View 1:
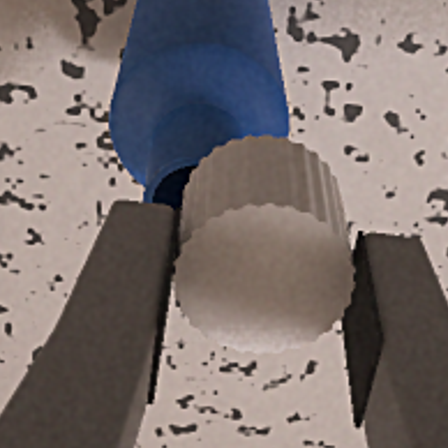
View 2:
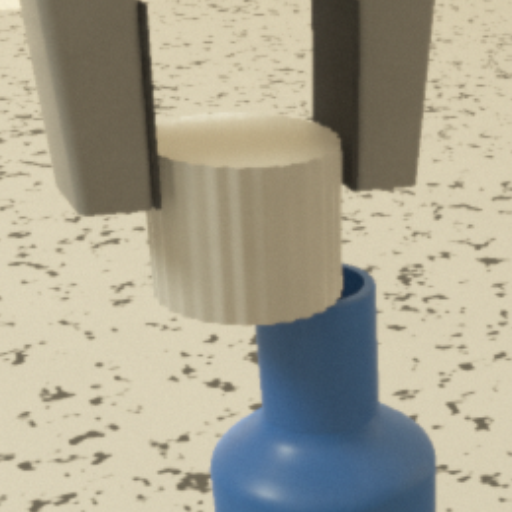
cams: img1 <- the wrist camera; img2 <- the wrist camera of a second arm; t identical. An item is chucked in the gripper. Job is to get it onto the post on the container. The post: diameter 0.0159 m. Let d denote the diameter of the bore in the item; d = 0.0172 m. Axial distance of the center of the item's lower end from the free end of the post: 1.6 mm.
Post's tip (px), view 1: [197, 204]
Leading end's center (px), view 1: [262, 205]
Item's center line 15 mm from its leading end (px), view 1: [263, 265]
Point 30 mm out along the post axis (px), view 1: [192, 340]
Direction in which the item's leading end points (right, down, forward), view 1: [-0.01, -0.44, 0.90]
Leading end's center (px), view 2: [248, 288]
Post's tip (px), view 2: [314, 282]
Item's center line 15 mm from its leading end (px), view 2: [242, 168]
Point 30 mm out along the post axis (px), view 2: [299, 40]
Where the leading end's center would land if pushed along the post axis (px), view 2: [249, 300]
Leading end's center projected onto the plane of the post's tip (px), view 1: [261, 200]

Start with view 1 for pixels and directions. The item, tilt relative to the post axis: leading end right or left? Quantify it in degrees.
Right, 2°

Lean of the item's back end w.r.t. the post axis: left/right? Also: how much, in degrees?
Left, 2°

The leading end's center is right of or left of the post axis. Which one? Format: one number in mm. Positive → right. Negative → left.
+9.5

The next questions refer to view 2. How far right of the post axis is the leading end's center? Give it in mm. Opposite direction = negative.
-8.2
